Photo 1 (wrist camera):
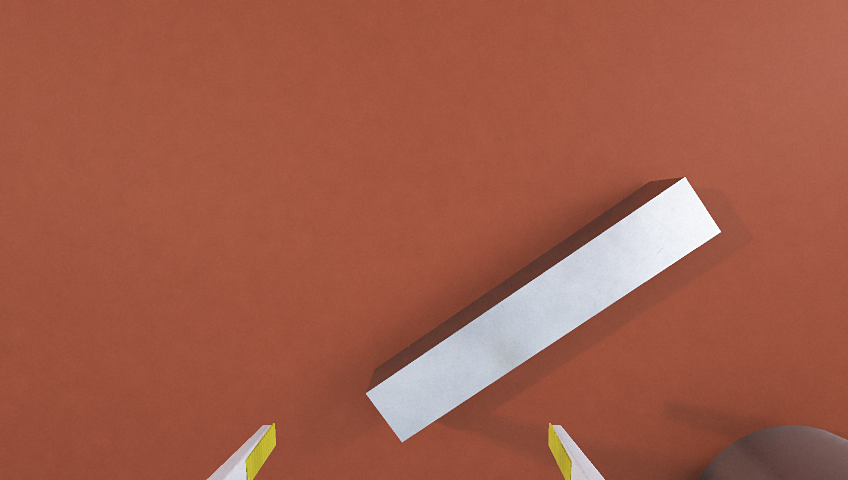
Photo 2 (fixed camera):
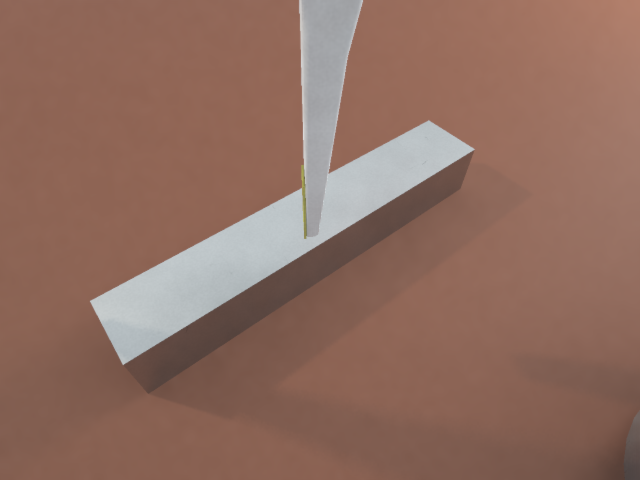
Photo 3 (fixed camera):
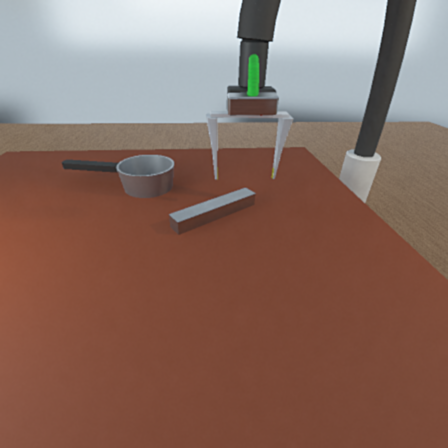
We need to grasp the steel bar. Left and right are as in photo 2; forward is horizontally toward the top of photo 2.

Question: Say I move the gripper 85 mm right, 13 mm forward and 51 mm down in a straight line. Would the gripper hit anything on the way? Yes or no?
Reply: Yes
